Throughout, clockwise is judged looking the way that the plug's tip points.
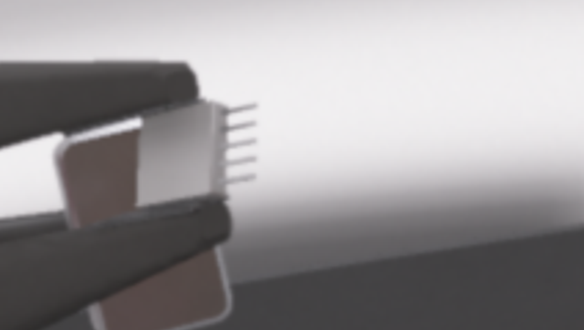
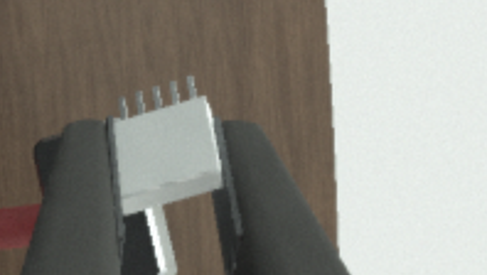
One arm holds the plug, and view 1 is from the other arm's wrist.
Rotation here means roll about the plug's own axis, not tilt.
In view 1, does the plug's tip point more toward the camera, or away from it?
toward
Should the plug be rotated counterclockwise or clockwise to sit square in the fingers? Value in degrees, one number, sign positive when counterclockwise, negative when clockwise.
-23
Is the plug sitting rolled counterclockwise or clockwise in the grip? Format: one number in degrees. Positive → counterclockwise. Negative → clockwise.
23
